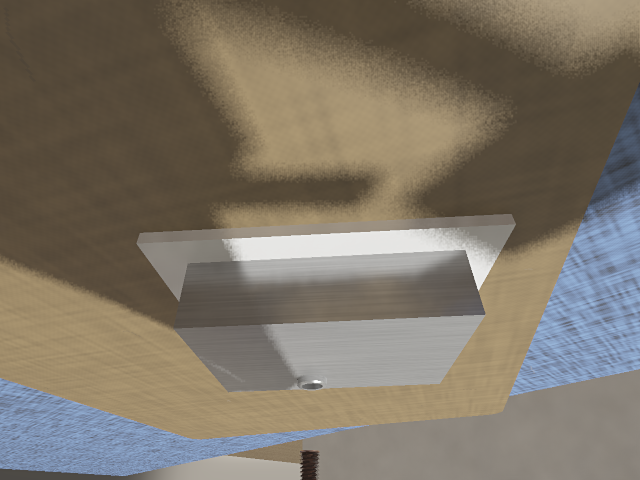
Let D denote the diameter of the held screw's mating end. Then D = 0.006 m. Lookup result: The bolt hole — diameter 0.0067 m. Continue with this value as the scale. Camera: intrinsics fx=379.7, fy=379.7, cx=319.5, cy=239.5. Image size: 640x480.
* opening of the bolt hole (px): (312, 386)
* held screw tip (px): (309, 450)
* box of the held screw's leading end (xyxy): [299, 449, 319, 451]
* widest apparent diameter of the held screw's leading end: 20 px
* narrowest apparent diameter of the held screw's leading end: 2 px
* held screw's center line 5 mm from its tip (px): (309, 471)
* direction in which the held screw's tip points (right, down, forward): [0.01, -0.83, 0.56]
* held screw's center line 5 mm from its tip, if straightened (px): (309, 471)
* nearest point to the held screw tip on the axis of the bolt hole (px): (312, 450)
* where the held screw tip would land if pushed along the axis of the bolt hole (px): (309, 386)
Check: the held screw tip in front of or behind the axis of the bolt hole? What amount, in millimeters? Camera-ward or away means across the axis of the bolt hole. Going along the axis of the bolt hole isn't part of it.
0.0 mm
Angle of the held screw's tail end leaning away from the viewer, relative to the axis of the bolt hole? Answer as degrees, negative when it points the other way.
3
